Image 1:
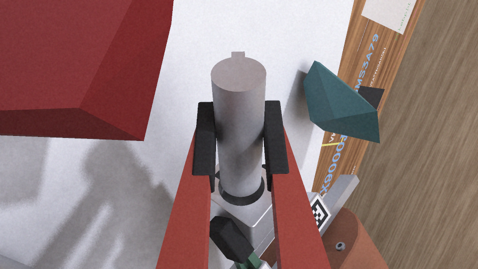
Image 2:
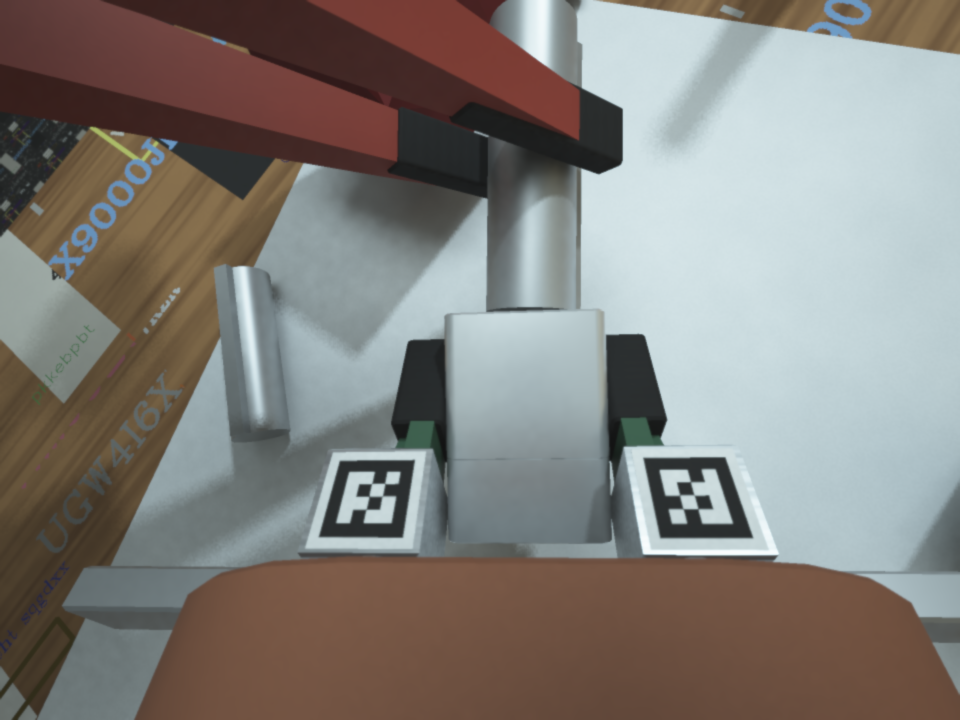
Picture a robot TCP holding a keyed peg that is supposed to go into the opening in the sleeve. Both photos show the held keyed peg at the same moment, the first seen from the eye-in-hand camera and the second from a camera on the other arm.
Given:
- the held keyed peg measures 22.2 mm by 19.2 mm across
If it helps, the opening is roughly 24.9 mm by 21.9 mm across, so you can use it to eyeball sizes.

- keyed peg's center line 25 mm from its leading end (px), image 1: (239, 144)
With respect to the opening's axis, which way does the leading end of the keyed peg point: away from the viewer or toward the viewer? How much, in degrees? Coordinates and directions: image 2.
0°
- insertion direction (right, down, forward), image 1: [0.04, 0.65, 0.76]
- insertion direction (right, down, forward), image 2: [0.02, 1.00, -0.04]
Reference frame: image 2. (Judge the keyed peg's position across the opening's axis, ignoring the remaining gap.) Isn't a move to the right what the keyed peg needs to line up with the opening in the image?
No
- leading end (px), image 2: (530, 312)
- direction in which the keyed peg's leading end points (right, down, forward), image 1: [0.02, 0.67, 0.74]
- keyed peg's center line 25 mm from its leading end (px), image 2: (531, 197)
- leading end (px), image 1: (240, 179)
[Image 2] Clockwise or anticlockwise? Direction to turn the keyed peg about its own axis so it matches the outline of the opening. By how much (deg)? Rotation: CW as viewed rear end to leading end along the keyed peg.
anticlockwise, 51°
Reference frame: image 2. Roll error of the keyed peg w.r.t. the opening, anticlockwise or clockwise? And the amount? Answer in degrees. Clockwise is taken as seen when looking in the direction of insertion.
clockwise, 51°
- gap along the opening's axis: 1.7 mm
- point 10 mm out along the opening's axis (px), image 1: (240, 173)
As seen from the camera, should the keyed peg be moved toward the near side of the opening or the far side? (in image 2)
near
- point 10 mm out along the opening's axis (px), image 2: (522, 273)
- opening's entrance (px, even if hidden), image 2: (523, 320)
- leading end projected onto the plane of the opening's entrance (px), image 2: (530, 320)
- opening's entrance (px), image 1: (241, 185)
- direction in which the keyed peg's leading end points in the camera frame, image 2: [-0.01, 1.00, -0.03]
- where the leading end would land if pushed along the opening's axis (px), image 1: (240, 181)
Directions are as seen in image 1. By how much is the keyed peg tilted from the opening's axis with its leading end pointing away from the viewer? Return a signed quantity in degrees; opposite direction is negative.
-1
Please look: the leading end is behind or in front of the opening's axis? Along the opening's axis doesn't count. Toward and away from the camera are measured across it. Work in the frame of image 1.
behind
